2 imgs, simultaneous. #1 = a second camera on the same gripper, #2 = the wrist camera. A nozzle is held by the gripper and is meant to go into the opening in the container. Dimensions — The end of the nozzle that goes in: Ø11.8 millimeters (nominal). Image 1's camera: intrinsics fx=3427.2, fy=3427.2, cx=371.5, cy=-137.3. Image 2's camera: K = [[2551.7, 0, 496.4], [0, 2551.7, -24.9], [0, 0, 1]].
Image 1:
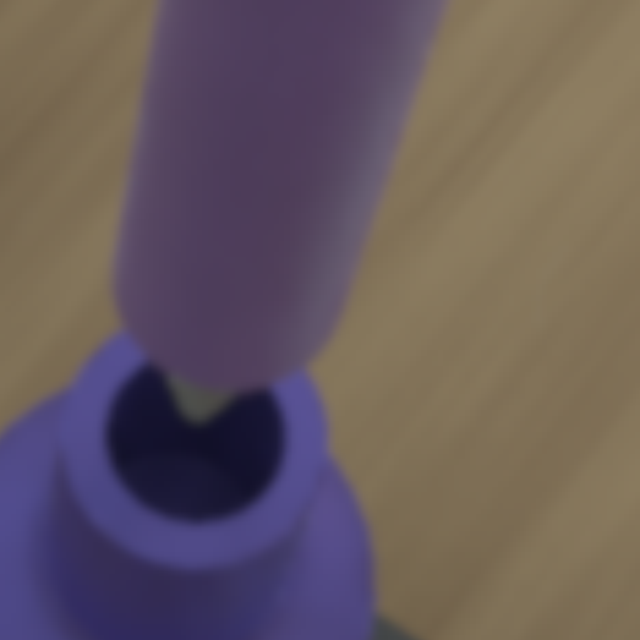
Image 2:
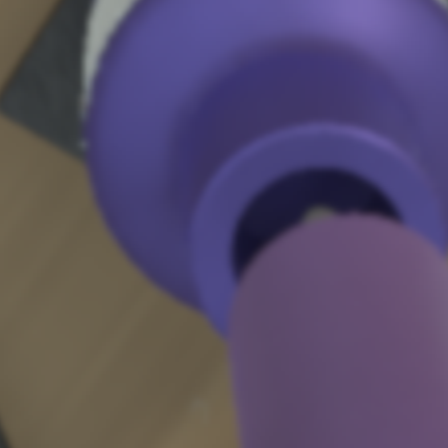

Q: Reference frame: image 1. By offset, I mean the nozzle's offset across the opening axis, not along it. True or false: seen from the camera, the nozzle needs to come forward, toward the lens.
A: True
